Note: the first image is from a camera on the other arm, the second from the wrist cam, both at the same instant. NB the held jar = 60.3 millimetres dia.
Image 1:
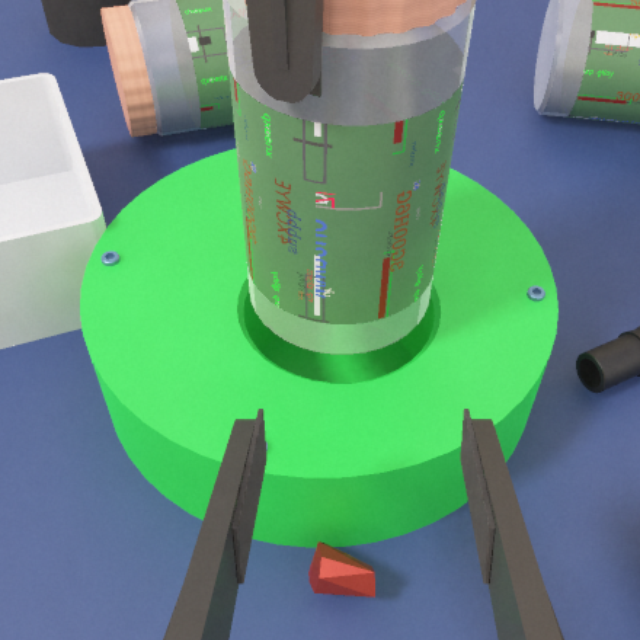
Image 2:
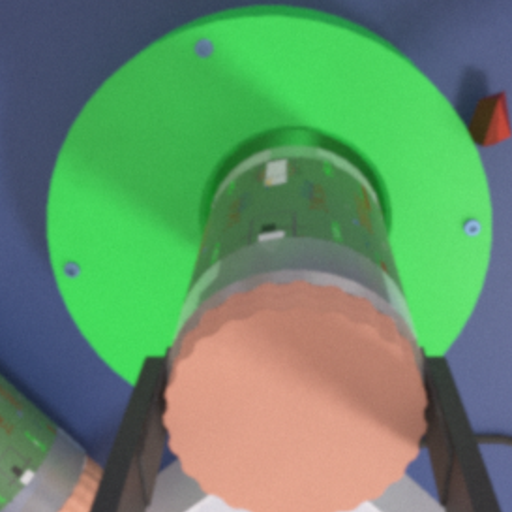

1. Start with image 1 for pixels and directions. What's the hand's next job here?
It's lined up and straight, so guide it straight in.
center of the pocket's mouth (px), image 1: (339, 304)
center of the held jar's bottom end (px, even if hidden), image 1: (340, 290)
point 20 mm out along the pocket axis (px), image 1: (341, 261)
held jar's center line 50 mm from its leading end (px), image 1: (344, 165)
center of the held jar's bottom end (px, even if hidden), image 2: (295, 227)
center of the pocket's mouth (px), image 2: (295, 220)
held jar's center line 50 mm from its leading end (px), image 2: (295, 289)
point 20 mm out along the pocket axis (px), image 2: (295, 241)
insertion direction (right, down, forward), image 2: [0.00, -0.49, 0.87]
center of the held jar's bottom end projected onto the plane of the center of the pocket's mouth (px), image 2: (295, 220)
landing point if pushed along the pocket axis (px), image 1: (339, 304)
